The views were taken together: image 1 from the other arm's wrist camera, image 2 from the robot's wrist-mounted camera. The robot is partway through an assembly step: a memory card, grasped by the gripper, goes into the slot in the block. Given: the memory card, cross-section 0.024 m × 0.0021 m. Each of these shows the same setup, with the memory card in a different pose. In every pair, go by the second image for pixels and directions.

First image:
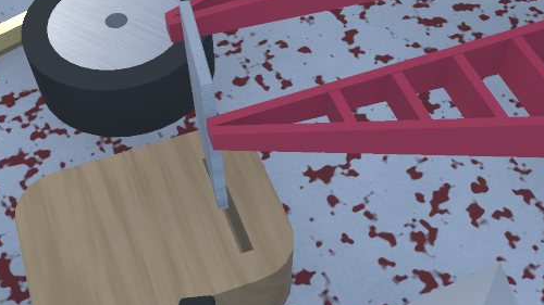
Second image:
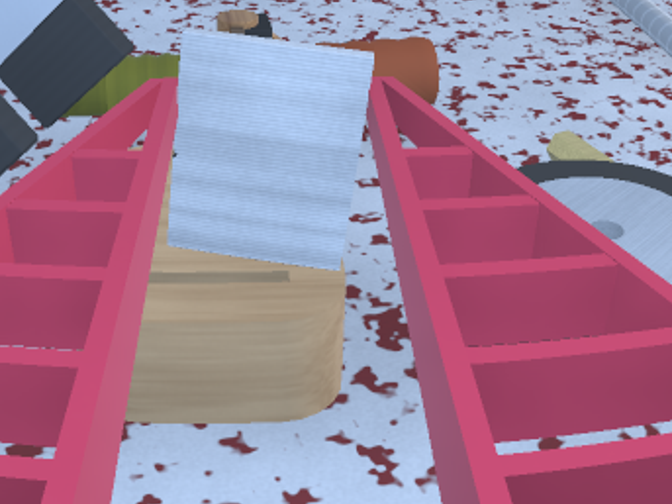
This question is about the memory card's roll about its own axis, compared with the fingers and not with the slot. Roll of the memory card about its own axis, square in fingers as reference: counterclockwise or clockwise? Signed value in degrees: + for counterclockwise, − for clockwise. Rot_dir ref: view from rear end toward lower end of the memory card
-6.1

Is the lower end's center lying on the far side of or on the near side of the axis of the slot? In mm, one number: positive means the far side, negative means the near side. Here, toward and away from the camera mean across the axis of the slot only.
0

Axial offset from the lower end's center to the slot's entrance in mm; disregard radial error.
3 mm

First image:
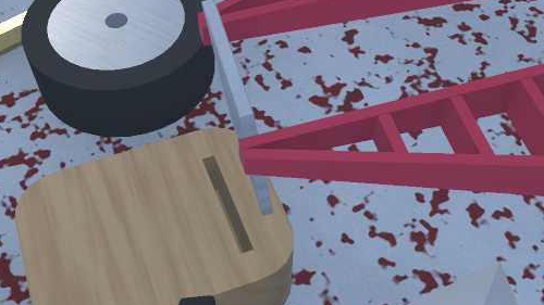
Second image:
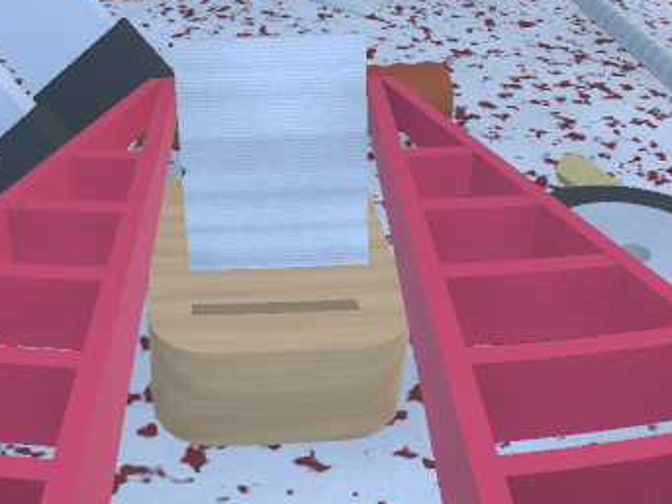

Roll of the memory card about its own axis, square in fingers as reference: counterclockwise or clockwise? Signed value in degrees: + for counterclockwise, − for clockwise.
0.0

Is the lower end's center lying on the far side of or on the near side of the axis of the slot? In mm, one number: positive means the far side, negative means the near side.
-5

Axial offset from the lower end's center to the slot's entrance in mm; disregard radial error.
12 mm
